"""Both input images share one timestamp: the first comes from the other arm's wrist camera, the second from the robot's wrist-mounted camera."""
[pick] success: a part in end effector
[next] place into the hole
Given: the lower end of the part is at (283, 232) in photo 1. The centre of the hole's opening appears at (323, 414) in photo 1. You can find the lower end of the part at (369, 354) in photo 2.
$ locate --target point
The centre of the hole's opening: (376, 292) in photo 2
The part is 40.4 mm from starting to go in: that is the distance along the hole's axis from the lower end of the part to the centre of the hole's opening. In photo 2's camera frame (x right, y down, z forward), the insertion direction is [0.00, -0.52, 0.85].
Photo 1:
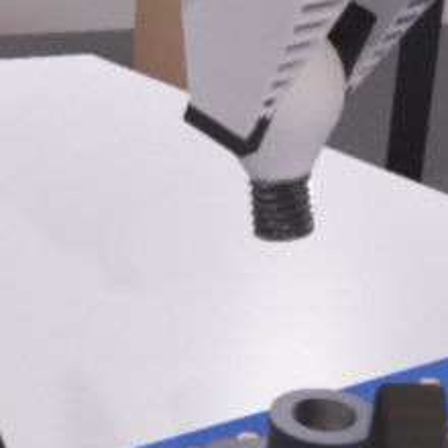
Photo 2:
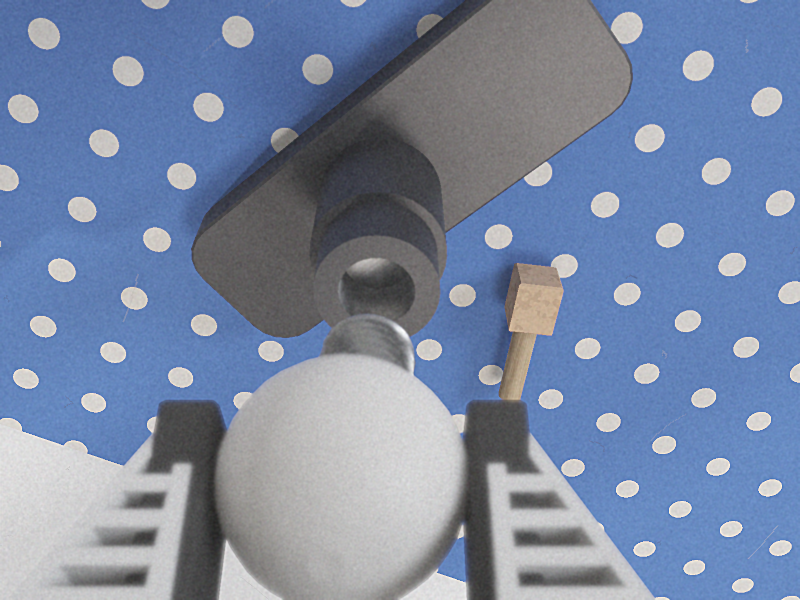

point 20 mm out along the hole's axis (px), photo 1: (332, 334)
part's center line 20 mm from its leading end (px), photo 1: (277, 142)
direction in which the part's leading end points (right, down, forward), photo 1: [0.08, 0.93, 0.37]
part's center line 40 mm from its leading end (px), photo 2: (333, 529)
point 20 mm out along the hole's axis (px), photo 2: (374, 351)
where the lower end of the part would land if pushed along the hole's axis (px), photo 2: (375, 229)
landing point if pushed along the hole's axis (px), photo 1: (270, 396)

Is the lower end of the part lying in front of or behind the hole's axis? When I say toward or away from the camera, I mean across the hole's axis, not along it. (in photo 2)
in front

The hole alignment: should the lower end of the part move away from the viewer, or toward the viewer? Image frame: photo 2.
away

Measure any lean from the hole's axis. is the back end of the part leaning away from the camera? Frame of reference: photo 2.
no

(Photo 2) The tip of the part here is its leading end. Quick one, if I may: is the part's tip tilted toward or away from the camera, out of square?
Away

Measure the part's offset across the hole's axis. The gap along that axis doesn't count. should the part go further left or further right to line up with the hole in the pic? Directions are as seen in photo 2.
further right

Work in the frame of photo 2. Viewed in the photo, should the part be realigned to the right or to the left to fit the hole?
Right

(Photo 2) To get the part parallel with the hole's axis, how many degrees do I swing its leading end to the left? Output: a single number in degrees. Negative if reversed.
+4

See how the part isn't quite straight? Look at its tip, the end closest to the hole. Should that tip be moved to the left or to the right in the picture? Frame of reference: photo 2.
Left
